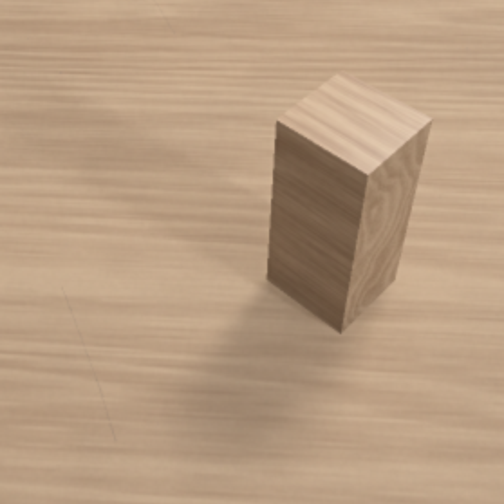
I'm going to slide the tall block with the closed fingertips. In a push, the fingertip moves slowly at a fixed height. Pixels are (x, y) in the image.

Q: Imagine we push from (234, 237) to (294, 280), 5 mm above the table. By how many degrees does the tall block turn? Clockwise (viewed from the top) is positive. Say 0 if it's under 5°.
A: -27
